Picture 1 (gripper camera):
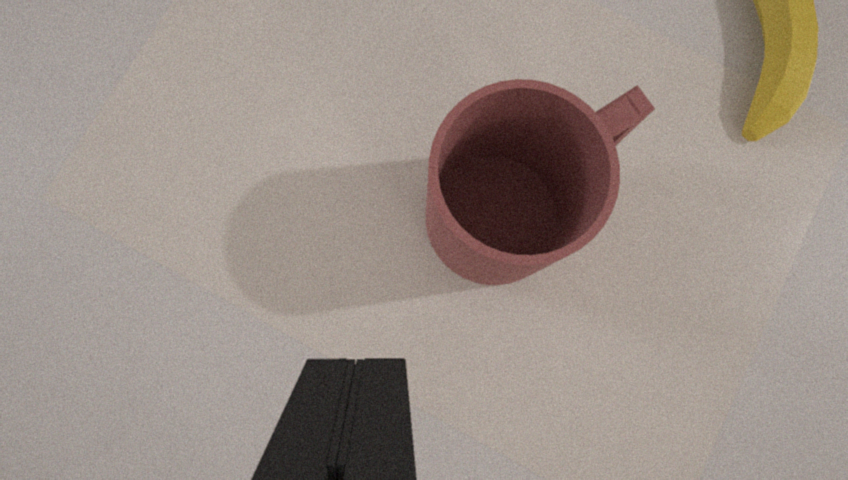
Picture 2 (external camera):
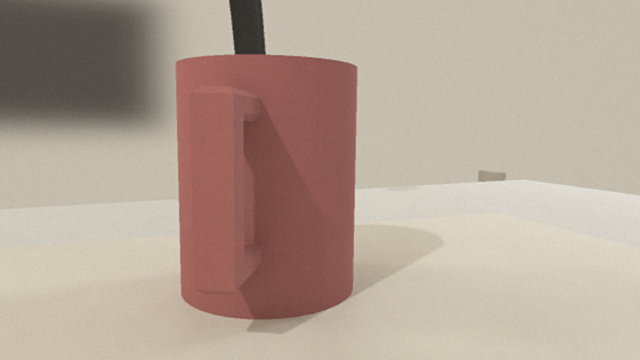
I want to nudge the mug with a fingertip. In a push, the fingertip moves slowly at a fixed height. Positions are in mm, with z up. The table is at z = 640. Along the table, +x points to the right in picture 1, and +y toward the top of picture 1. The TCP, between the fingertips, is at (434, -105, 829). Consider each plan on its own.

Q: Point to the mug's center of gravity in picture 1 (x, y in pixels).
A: (515, 193)

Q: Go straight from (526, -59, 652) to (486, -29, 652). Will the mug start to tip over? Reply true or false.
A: false

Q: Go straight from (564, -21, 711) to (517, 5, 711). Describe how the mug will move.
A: It slides, and turns counterclockwise by about 25° (seen from above).

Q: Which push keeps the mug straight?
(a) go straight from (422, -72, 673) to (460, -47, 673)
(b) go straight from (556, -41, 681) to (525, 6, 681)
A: (a)
